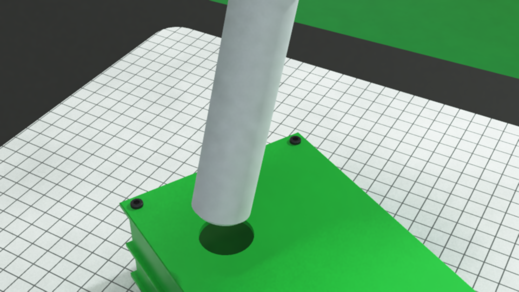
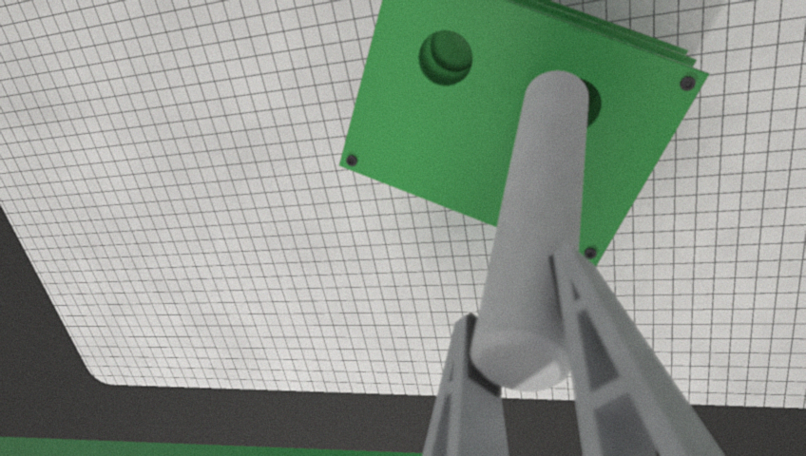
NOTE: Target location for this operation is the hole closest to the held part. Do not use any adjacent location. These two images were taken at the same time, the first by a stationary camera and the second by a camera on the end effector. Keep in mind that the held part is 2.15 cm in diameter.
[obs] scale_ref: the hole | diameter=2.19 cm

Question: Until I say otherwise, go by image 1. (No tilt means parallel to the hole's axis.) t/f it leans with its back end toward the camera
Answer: false
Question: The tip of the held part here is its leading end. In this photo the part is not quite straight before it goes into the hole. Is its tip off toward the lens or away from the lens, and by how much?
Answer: Toward the lens, 10°
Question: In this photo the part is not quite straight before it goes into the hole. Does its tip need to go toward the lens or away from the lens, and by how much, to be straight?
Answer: Away from the lens, 10°
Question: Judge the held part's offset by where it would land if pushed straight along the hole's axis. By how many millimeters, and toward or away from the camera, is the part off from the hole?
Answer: 11.8 mm toward the camera.
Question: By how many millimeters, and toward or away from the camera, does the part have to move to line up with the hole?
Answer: 11.8 mm away from the camera.
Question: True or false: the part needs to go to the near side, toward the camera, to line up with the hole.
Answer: False
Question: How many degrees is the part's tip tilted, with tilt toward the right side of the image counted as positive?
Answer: -12°
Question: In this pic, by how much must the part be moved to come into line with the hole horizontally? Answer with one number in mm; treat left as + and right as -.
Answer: -2.0 mm
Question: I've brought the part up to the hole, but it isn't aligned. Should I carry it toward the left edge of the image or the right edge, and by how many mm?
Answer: The right edge, 2.0 mm
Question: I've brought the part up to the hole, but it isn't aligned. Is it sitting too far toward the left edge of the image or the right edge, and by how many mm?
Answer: The left edge, 2.0 mm
